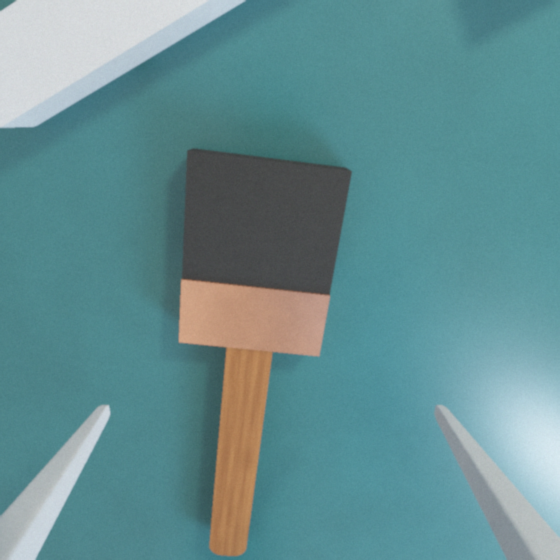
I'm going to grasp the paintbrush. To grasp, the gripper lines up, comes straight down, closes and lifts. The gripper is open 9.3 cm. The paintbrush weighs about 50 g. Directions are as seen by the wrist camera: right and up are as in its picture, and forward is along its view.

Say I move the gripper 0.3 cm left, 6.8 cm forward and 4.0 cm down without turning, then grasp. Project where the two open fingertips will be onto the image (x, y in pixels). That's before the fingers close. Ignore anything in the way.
[165, 450] and [370, 450]

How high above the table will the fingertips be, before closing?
0.7 cm

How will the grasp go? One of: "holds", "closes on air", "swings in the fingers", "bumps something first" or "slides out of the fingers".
holds

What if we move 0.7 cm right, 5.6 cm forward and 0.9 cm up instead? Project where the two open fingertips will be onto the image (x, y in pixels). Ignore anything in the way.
[181, 346] and [401, 346]

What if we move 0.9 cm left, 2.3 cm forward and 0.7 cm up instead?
[109, 368] and [382, 368]

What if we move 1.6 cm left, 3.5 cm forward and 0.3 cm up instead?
[106, 370] and [357, 371]

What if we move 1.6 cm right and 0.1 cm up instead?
[166, 407] and [491, 407]
